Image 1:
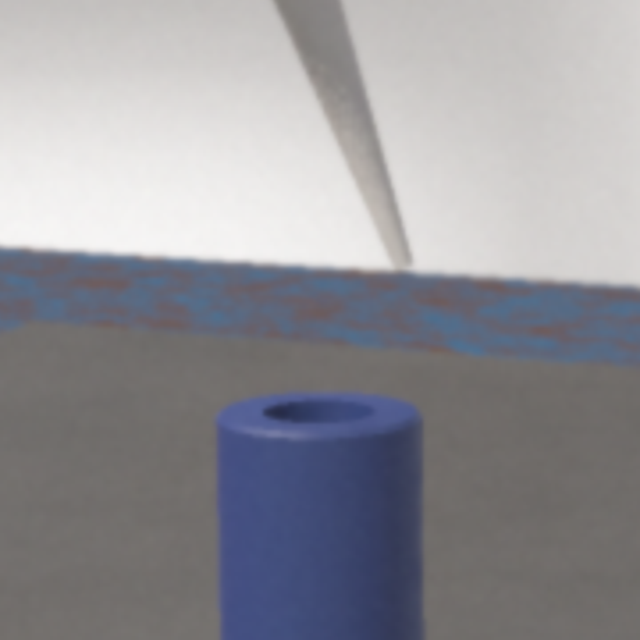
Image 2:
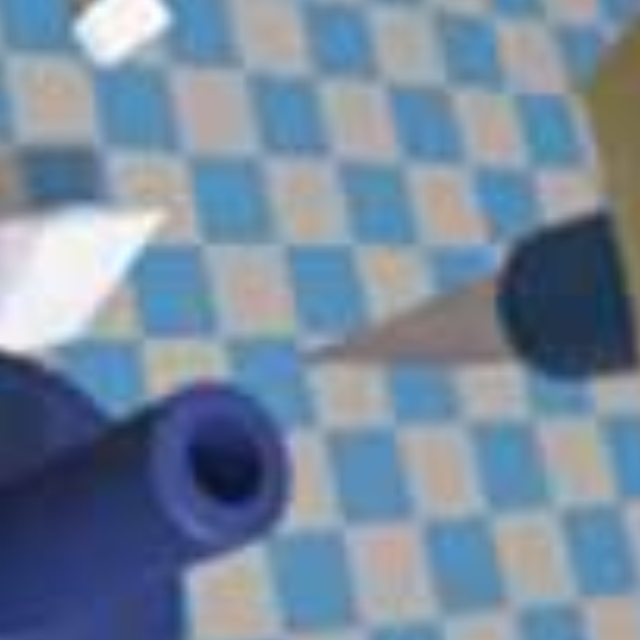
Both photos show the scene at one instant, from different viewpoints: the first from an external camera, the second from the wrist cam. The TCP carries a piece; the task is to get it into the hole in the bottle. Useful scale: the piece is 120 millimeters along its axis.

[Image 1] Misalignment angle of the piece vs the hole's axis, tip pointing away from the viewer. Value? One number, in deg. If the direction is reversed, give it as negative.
-0.3
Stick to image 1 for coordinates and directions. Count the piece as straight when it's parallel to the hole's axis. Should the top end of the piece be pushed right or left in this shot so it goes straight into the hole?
Right.
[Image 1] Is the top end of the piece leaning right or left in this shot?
Left.
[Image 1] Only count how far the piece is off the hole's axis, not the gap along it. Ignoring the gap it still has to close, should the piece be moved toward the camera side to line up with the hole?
Yes
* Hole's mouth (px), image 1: (318,411)
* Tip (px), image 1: (404,267)
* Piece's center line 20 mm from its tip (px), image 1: (311,11)
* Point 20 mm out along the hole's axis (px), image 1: (315,140)
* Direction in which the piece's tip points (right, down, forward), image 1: [0.35, 0.92, 0.17]
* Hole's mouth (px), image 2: (225,460)
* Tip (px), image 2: (311,361)
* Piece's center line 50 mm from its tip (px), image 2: (626,289)
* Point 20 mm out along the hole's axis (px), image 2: (364,396)
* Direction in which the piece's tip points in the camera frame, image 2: [-0.32, 0.19, 0.93]
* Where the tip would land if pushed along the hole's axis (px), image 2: (244,394)
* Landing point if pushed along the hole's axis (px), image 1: (405,403)
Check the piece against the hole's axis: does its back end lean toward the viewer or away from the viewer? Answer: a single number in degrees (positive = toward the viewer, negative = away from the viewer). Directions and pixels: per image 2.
18.1
